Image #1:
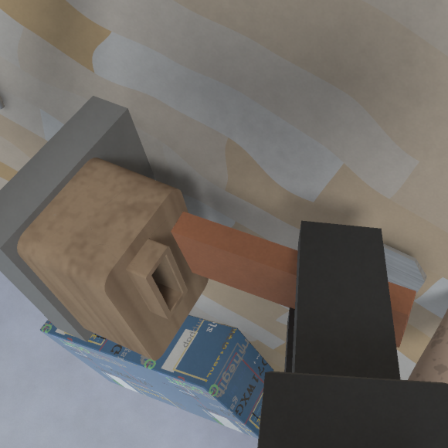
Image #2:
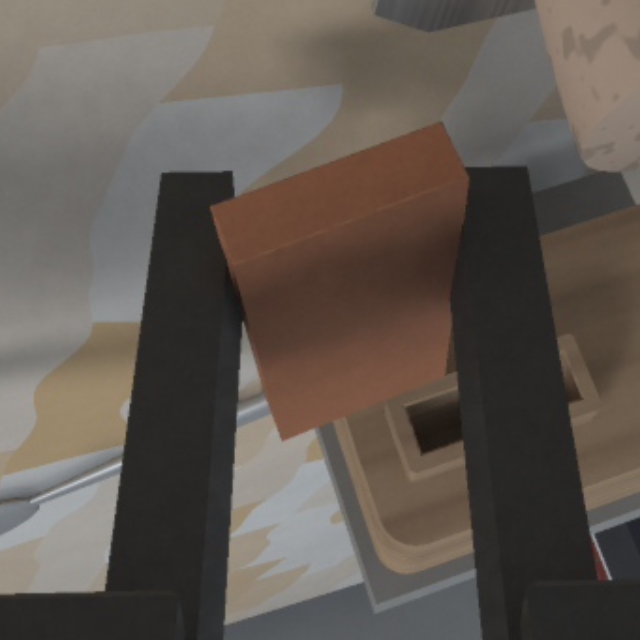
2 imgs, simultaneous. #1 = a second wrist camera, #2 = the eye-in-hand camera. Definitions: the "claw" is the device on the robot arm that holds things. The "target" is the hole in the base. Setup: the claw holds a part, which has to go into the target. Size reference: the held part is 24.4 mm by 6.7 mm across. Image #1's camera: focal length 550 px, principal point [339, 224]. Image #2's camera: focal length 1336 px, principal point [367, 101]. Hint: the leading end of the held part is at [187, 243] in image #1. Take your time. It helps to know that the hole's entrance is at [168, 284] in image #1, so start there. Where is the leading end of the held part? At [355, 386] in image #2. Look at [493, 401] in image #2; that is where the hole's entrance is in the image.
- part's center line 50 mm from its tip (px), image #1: [352, 301]
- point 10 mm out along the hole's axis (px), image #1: [196, 296]
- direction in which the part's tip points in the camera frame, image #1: [-0.93, -0.31, 0.18]
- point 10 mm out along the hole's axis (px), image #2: [501, 383]
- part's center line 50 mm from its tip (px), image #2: [344, 251]
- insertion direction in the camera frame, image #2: [-0.02, 0.45, 0.89]
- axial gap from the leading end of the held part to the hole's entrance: 6.7 mm
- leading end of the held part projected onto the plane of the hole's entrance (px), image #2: [355, 398]
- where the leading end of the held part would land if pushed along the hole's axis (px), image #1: [167, 235]
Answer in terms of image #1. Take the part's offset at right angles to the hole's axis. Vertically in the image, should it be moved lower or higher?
Lower
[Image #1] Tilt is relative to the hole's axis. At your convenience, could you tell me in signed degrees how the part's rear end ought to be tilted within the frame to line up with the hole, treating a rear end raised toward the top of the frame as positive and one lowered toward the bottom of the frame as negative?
-2.5°
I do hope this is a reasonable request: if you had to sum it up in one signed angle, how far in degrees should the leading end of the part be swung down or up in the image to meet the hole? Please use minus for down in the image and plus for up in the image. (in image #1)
+2.5°
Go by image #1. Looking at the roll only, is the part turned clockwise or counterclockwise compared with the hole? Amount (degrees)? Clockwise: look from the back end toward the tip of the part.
counterclockwise, 3.0°
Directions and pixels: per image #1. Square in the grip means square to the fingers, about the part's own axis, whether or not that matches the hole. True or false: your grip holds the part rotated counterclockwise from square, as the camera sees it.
True
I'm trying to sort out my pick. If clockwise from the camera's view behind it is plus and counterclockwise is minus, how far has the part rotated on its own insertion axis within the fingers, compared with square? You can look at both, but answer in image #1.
-20.7°
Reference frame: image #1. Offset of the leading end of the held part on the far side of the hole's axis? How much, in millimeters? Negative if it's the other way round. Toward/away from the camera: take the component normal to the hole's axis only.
-15.1
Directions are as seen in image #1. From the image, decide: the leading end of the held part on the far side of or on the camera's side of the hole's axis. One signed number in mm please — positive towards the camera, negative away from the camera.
15.1
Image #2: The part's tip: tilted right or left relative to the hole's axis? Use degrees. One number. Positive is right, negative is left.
1.9
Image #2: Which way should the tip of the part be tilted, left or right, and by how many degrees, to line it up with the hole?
Left, 1.9 degrees
